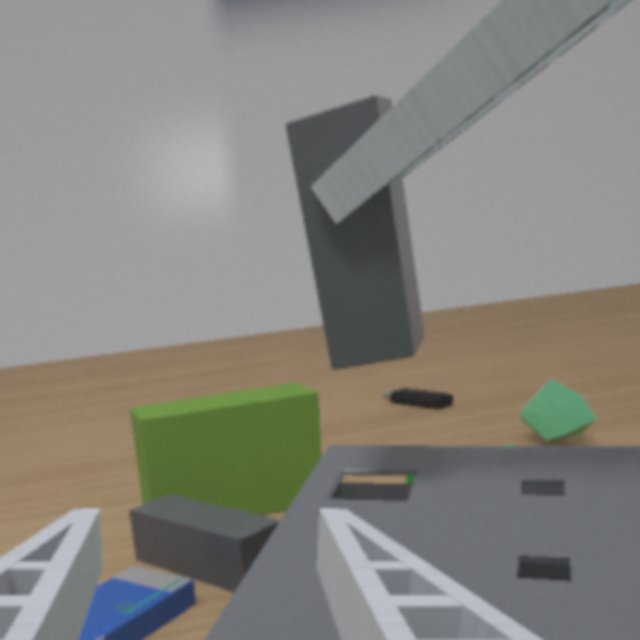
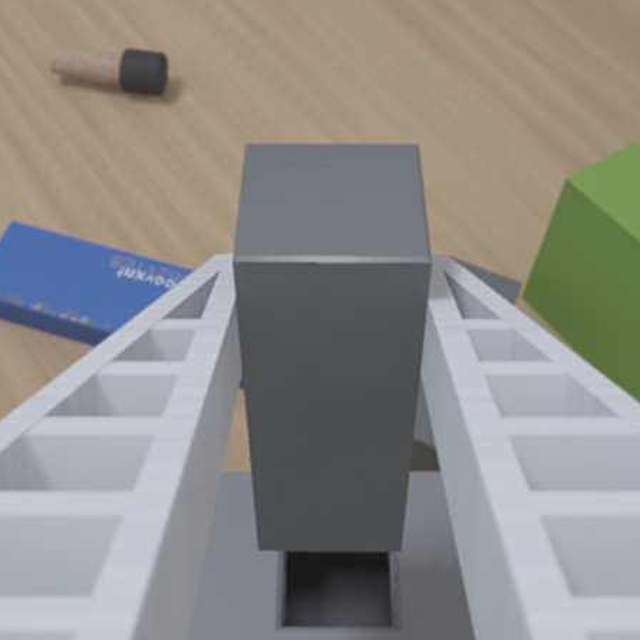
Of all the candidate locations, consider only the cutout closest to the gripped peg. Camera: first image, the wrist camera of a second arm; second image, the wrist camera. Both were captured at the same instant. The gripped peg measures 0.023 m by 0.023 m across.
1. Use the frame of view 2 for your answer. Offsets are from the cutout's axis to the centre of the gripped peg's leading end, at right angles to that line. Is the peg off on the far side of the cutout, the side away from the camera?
No
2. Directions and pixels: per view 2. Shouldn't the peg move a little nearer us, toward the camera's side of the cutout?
No
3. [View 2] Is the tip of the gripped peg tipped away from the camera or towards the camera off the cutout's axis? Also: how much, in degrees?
8° towards
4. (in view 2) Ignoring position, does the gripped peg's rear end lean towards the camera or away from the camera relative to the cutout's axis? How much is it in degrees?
8° away
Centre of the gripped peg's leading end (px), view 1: [379, 354]
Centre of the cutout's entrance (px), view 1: [373, 483]
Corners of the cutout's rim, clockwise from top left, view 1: [344, 469], [416, 470], [406, 500], [328, 497]
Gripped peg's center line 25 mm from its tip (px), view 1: [364, 264]
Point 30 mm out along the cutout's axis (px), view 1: [370, 390]
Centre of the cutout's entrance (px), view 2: [338, 568]
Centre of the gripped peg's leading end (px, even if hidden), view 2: [329, 492]
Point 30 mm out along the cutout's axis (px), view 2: [339, 503]
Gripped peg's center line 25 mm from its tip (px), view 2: [330, 397]
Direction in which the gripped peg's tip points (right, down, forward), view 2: [-0.01, 0.72, 0.70]
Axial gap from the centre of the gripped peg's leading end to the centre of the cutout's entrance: 41.2 mm
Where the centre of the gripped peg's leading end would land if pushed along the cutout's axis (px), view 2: [330, 584]
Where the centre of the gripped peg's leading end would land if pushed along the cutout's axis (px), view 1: [383, 486]
